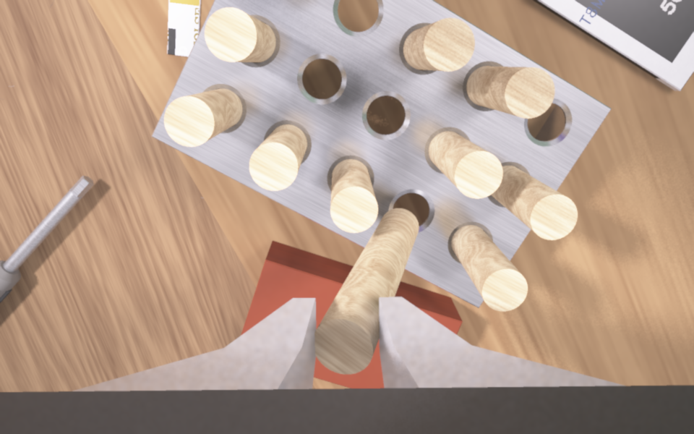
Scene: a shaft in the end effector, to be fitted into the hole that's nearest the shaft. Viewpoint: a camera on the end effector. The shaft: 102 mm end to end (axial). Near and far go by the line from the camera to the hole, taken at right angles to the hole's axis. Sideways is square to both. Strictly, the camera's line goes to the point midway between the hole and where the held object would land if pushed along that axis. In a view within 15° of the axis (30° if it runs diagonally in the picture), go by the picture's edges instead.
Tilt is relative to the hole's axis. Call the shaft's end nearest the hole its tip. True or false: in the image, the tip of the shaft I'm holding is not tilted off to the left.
True

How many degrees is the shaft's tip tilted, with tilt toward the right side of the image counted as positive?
15°

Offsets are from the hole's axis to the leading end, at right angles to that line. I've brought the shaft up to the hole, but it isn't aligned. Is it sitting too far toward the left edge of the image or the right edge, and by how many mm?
The left edge, 8 mm
